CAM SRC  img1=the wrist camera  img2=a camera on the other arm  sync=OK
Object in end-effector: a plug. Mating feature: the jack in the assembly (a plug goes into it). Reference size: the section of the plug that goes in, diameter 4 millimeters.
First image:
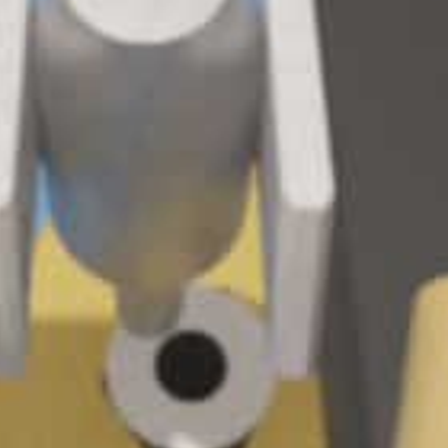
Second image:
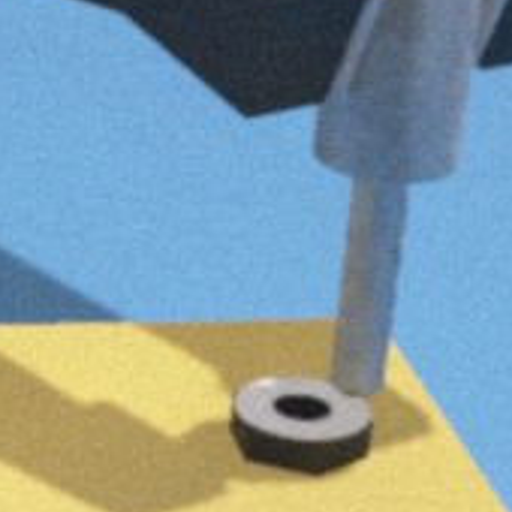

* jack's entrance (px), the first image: (190, 366)
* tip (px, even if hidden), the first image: (149, 308)
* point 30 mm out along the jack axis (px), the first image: (205, 168)
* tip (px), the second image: (355, 389)
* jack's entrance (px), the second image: (302, 408)
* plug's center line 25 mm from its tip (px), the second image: (397, 60)
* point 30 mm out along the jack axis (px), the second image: (346, 14)
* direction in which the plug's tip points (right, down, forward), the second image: [-0.04, 0.89, 0.45]
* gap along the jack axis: 2.2 mm
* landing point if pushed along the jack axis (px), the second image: (352, 415)
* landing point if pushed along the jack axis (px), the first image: (149, 320)
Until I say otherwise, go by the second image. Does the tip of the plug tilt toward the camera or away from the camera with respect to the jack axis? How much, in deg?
toward, 0.2°
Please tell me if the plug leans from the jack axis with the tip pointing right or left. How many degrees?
left, 0.2°
